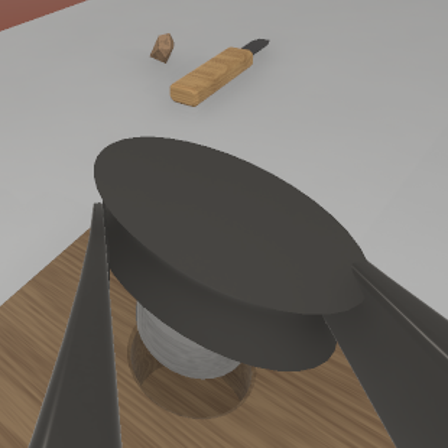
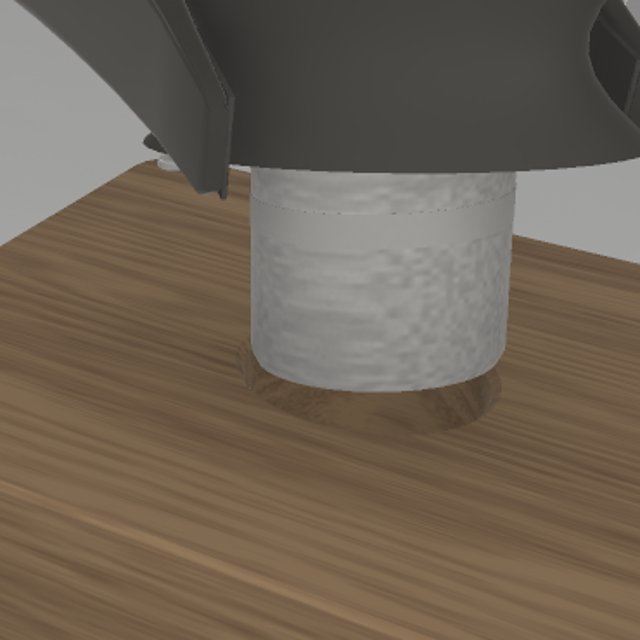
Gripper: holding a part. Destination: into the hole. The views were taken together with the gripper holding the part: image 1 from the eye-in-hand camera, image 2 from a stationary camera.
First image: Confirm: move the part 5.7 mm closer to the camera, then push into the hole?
No. Tilt the part's top 6° left and 10° farther from the camera, pivoting on its tip. Then make that move, and guide it straight in.
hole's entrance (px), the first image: x=189, y=354
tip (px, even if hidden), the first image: x=191, y=322
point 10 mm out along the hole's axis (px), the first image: x=189, y=328
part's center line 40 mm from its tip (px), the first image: x=210, y=226
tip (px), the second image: x=375, y=354
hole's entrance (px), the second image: x=366, y=369
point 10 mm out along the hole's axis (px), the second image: x=379, y=295
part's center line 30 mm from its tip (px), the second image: x=383, y=96
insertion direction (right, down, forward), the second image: [-0.01, 0.84, 0.55]
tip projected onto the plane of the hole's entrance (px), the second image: x=369, y=392
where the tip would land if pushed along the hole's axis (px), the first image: x=191, y=335
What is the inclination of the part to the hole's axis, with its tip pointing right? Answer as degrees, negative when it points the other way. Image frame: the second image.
8
